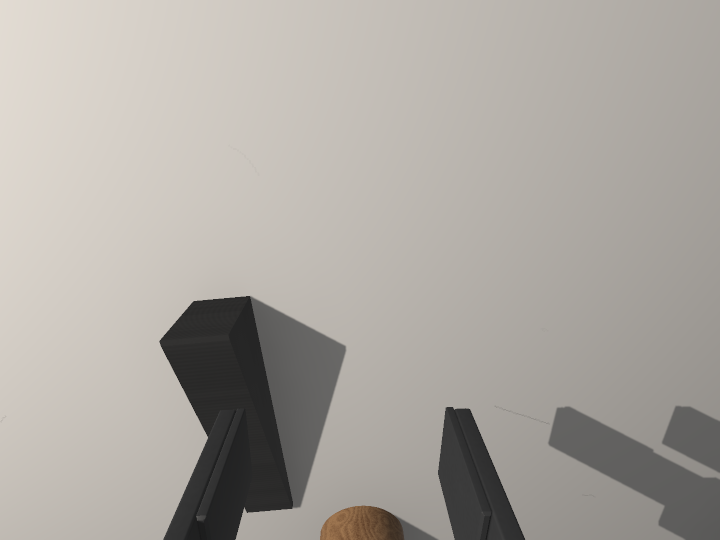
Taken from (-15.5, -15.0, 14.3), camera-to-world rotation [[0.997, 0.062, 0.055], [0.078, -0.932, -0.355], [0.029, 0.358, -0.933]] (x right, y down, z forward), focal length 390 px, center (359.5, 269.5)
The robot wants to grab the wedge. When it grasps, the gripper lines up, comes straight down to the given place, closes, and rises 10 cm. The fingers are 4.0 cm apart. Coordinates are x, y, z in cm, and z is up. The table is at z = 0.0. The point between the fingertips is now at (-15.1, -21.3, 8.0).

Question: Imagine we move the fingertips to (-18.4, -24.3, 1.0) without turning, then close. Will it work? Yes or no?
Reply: No

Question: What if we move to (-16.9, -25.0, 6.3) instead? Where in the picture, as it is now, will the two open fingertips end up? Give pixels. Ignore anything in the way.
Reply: (200, 495) and (343, 493)

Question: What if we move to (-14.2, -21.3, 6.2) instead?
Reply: (302, 389) and (461, 389)

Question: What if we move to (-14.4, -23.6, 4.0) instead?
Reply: (301, 405) and (424, 405)

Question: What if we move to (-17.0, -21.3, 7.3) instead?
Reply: (171, 416) and (352, 414)
